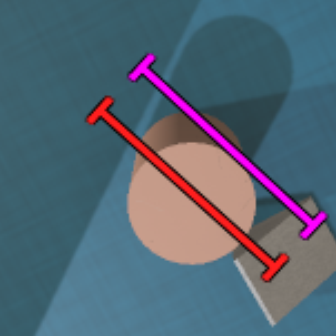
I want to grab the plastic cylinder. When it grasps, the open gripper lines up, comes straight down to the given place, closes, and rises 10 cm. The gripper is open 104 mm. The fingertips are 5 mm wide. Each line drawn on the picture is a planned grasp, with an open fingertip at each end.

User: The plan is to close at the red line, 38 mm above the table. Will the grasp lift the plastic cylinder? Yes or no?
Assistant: Yes
